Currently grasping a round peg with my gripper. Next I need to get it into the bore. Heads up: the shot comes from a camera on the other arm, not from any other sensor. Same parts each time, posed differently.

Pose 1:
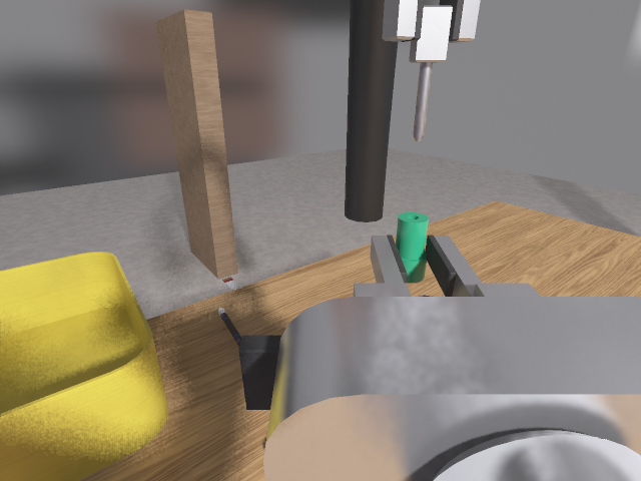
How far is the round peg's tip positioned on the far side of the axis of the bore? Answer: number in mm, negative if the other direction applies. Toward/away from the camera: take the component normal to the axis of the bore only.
3.6
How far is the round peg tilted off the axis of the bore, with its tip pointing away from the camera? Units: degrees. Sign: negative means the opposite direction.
0
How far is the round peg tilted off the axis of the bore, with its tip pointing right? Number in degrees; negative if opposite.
0

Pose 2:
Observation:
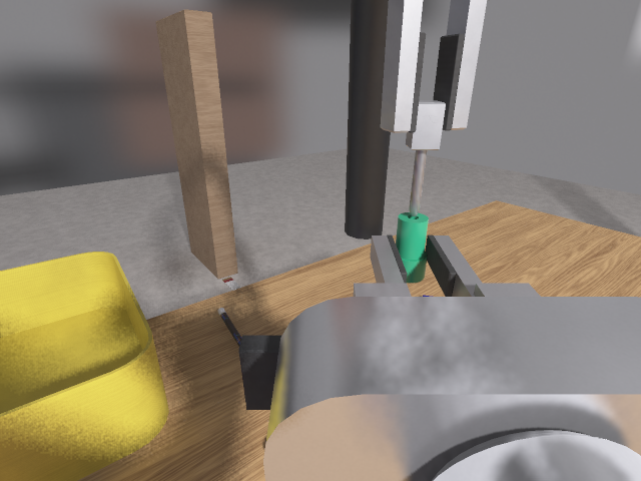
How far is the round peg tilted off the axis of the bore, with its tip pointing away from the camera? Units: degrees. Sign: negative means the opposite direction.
0
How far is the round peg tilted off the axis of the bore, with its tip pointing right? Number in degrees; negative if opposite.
0

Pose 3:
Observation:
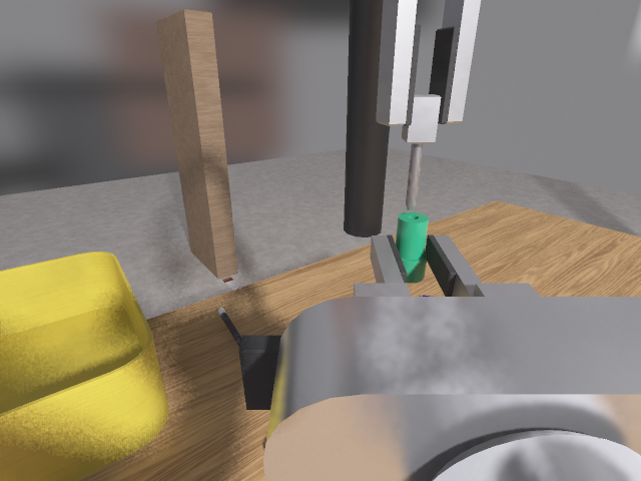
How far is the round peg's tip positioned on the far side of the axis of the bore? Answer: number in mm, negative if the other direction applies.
0.6
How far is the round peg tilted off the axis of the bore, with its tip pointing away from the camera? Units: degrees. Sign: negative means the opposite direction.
0
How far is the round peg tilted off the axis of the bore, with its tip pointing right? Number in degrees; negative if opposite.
0

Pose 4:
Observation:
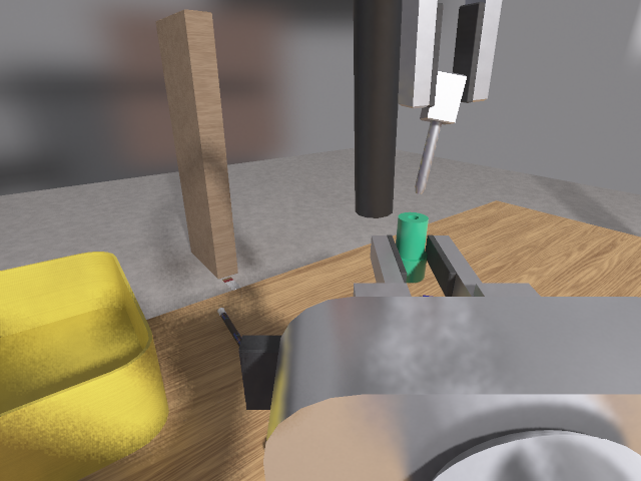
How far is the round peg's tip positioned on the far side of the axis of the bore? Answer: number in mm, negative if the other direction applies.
-1.7
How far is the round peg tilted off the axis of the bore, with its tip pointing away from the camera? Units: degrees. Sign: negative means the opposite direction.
-11
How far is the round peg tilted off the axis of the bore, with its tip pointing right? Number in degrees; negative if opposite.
-7
